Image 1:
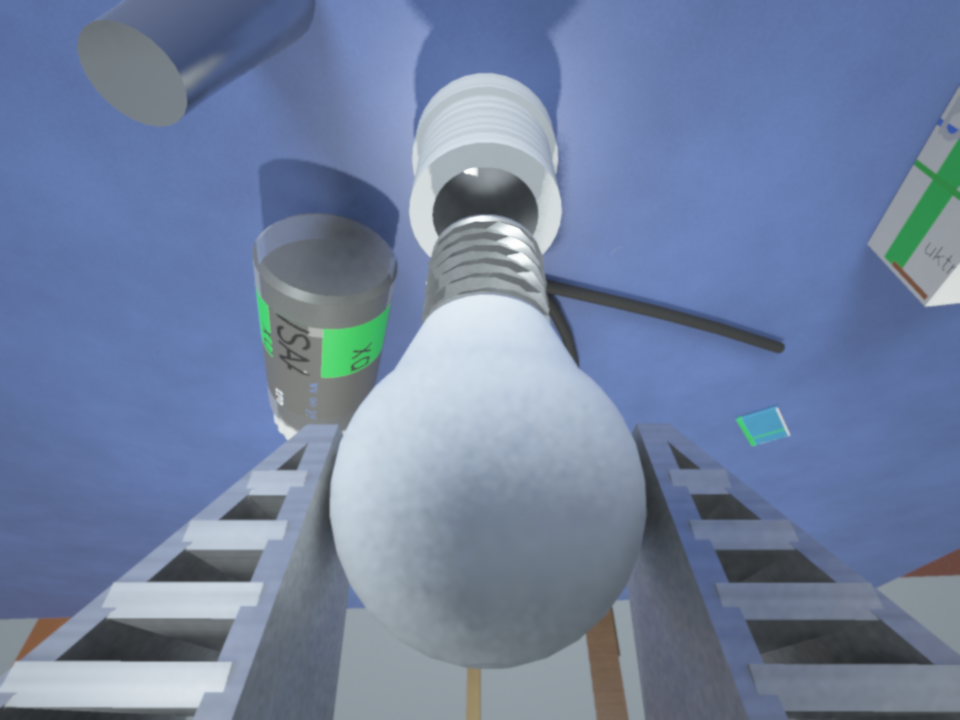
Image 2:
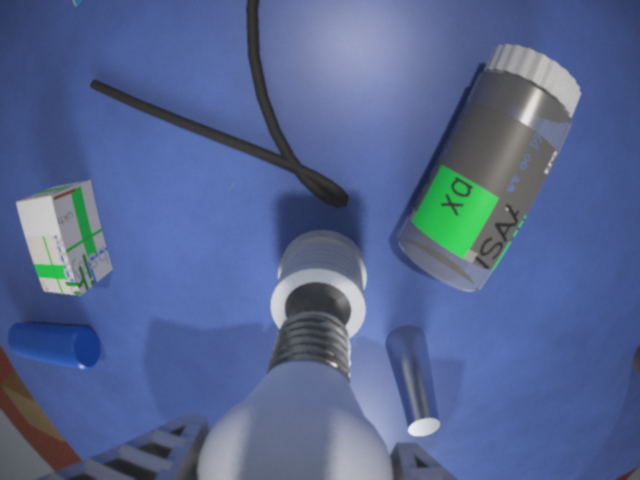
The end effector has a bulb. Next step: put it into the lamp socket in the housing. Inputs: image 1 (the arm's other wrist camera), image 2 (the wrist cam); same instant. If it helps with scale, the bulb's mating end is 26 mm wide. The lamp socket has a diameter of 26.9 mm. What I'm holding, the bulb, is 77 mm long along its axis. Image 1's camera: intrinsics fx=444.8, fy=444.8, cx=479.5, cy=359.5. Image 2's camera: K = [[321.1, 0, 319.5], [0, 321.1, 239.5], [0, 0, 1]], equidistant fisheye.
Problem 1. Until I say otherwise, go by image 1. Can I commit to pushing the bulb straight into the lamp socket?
Yes. It's lined up and straight, so slide it straight in.
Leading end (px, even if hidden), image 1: (485, 261)
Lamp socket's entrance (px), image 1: (485, 218)
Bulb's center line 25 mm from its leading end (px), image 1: (486, 342)
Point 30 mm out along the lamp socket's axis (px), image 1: (485, 299)
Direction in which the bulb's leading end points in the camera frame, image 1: [0.00, -0.77, 0.64]
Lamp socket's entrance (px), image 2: (317, 311)
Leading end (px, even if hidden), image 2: (314, 337)
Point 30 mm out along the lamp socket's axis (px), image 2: (310, 362)
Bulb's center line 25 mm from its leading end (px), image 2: (307, 389)
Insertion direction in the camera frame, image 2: [0.07, -0.37, 0.93]
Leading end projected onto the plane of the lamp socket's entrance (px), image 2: (317, 310)
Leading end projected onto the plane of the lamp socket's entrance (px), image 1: (485, 219)
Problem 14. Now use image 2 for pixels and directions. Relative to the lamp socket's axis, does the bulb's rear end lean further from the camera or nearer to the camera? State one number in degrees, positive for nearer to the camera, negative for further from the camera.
0
